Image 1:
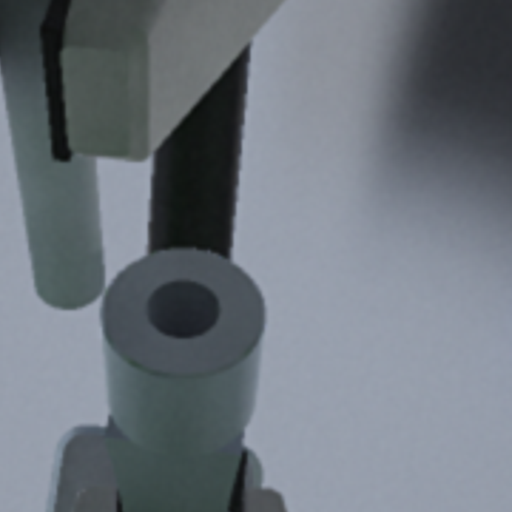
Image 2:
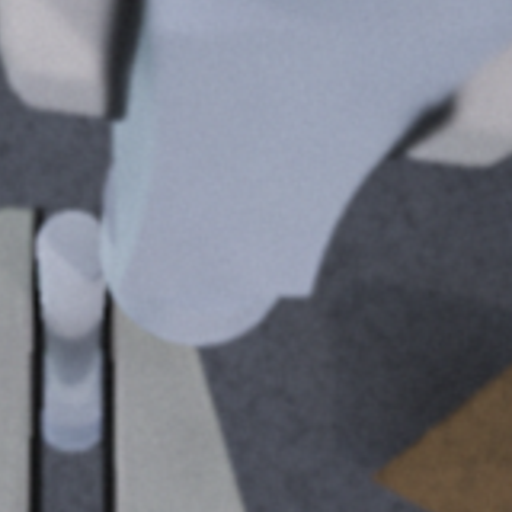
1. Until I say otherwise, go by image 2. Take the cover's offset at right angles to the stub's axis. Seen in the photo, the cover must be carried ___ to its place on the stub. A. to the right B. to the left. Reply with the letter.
B
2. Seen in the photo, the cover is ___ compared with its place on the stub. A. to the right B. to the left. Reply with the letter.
A
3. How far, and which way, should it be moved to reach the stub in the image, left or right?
8.3 mm left
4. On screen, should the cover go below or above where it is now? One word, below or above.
above
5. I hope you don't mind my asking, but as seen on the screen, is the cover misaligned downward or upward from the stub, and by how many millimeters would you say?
Downward, 1.2 mm
